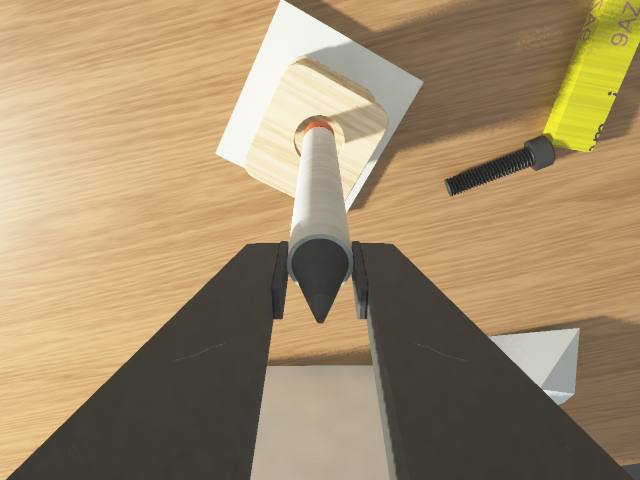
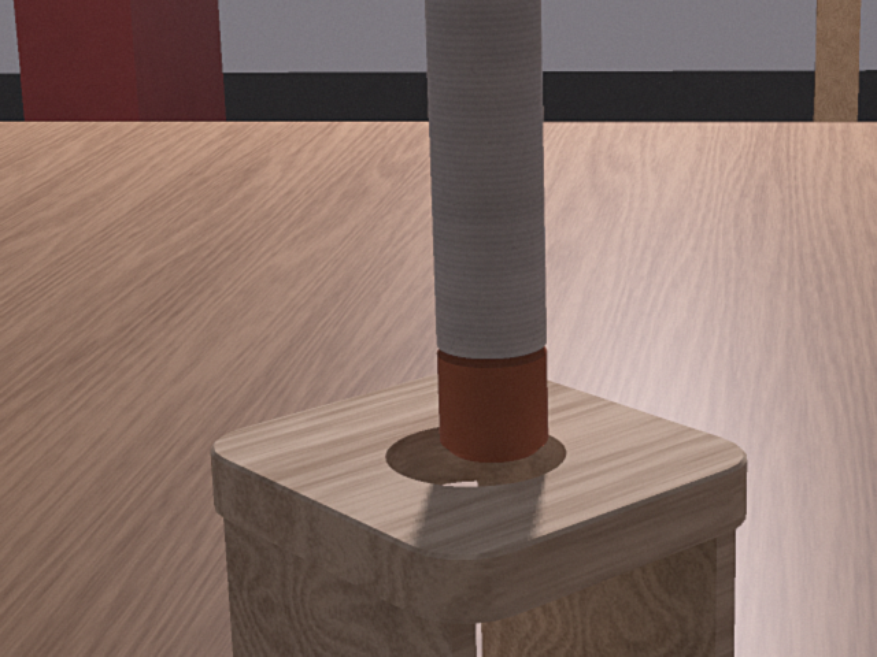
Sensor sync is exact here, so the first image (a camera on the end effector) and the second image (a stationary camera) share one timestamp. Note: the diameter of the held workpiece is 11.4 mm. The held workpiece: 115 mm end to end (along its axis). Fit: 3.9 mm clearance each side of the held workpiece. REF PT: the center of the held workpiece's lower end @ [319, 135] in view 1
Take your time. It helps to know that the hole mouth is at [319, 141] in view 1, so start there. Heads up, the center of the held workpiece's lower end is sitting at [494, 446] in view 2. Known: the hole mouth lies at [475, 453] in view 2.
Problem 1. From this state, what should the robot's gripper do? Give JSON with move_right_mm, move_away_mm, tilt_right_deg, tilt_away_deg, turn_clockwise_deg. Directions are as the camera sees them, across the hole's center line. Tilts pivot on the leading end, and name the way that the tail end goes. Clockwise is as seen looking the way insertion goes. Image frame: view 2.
{"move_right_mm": -2.0, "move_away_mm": 0.9, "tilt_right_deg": 0, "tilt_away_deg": 0, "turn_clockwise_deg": 0}
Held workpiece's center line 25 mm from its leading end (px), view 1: [319, 153]
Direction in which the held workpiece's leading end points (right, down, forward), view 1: [0.00, -0.43, 0.90]
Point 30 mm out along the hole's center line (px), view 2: [468, 175]
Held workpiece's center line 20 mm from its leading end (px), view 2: [489, 263]
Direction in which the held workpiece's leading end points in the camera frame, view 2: [0.03, 0.96, 0.29]
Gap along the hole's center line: 1.0 mm
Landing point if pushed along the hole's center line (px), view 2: [494, 456]
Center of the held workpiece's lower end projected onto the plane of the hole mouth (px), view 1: [319, 135]
